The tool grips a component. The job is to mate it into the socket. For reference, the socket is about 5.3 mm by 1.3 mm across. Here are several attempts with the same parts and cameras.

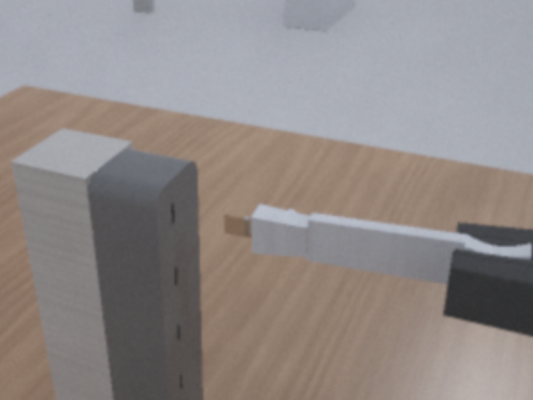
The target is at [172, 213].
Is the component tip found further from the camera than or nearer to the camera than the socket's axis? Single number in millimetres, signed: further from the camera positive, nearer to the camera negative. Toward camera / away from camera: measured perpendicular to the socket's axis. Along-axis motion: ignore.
+2.2
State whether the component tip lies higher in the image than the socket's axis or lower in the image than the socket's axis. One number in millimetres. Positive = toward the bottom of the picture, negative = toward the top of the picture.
-0.4
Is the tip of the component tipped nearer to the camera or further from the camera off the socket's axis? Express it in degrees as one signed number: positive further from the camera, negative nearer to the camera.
-1
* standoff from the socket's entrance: 11.3 mm

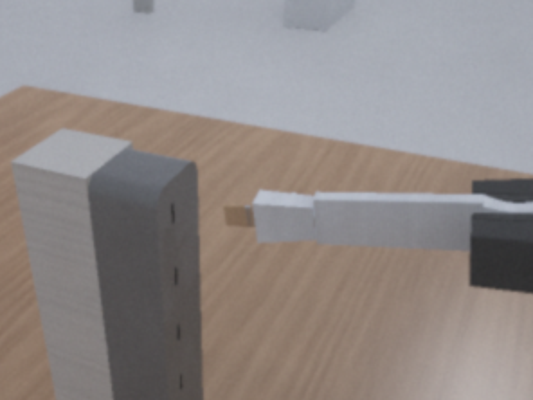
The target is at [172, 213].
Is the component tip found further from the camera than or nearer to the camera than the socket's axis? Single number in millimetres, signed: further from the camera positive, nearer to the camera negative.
-5.4
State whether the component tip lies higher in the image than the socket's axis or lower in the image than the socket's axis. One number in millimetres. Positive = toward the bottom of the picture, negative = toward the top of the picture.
-2.1
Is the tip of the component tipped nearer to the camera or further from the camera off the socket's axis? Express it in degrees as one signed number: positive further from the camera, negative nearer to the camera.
-1
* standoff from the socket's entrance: 13.8 mm

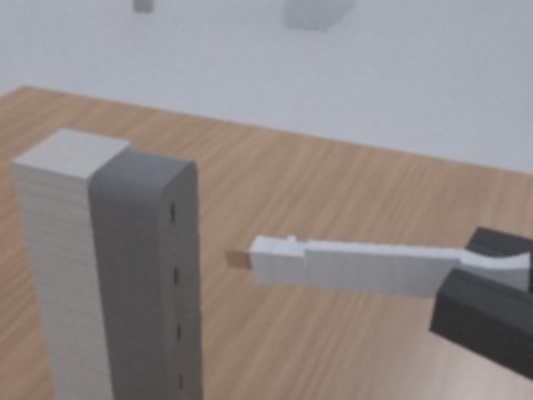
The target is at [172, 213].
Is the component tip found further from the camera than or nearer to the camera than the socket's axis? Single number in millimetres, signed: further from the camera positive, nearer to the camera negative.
+5.1
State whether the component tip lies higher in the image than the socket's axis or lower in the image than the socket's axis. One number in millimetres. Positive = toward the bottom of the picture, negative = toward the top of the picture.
+6.5
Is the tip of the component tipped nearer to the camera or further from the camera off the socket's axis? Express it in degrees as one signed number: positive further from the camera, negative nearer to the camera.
+4
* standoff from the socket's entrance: 12.5 mm

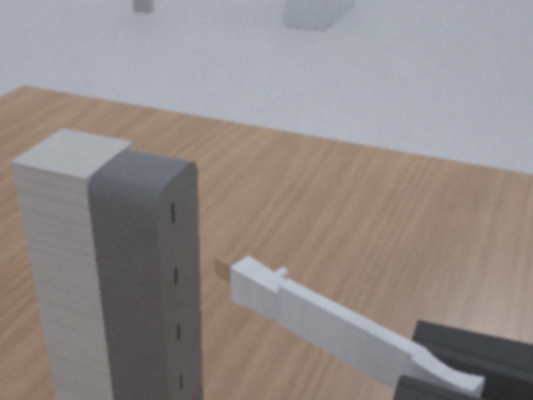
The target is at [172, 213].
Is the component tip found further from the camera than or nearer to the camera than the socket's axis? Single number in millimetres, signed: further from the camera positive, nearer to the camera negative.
+5.4
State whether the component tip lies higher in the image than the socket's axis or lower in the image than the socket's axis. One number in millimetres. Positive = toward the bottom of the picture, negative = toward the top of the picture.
+8.7
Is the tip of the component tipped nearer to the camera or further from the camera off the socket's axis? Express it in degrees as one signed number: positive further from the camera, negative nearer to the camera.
+16
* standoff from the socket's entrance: 10.4 mm

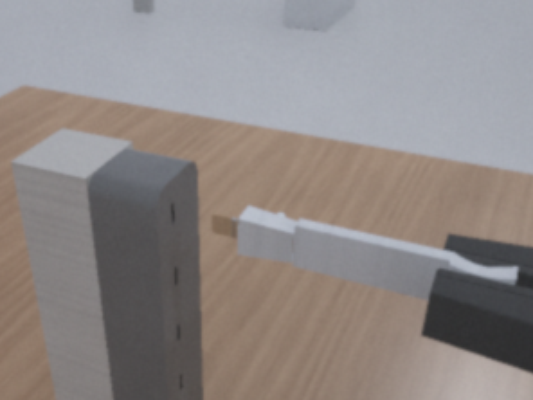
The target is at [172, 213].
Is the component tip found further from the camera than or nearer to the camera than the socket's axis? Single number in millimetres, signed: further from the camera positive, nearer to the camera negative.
0.0
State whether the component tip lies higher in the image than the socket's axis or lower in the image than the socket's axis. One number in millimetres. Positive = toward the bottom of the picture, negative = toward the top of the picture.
0.0
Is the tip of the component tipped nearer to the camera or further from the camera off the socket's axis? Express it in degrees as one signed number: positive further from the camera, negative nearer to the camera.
0
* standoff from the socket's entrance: 9.4 mm

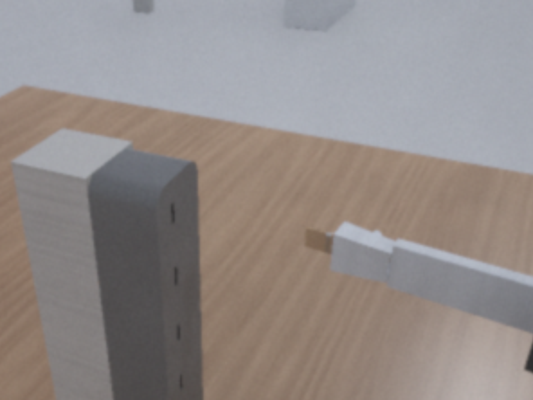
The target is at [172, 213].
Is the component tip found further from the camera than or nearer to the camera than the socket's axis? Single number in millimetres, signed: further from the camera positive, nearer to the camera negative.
+7.2
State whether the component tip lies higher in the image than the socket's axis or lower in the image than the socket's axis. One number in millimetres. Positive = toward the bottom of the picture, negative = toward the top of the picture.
-1.7
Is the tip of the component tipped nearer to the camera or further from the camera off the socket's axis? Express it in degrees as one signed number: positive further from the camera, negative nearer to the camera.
+6
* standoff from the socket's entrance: 27.6 mm
